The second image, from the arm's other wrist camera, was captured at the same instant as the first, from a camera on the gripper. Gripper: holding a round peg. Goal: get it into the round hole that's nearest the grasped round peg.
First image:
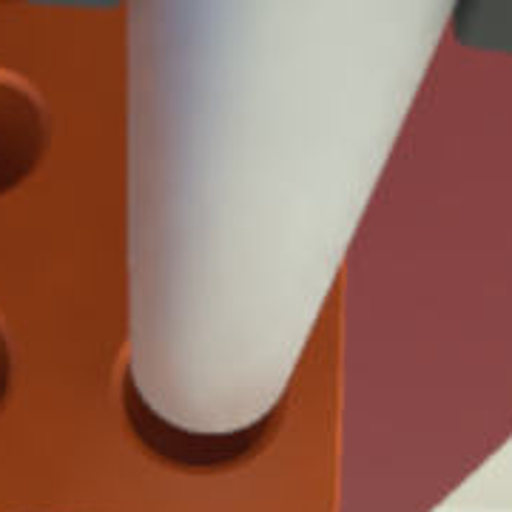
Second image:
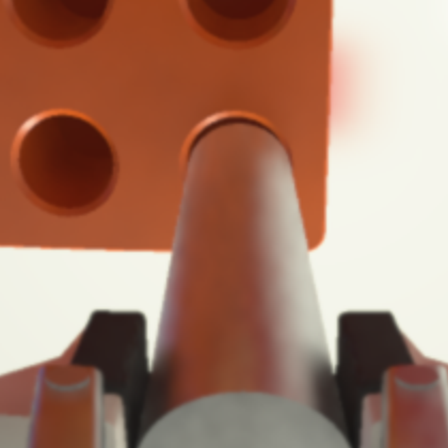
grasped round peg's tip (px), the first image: (210, 355)
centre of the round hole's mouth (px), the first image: (200, 388)
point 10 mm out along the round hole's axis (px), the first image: (203, 368)
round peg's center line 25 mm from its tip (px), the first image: (223, 292)
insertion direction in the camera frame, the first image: [-0.10, 0.34, 0.94]
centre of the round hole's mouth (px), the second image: (236, 166)
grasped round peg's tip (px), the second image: (239, 173)
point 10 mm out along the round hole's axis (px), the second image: (235, 179)
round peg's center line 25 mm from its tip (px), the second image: (239, 211)
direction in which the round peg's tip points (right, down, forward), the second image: [-0.08, -0.22, 0.97]
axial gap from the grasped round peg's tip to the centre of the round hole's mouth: 11 mm
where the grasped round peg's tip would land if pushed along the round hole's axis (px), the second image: (239, 159)
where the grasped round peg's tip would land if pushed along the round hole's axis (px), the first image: (206, 377)
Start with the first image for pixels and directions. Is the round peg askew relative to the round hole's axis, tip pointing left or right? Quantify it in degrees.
0°
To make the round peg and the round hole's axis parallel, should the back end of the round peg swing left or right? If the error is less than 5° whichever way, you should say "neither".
neither
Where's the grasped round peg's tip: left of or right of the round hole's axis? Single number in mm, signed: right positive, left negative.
1
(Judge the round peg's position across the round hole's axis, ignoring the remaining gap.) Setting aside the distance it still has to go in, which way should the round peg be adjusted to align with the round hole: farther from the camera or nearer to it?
Nearer
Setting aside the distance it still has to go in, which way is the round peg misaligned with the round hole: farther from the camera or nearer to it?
Farther
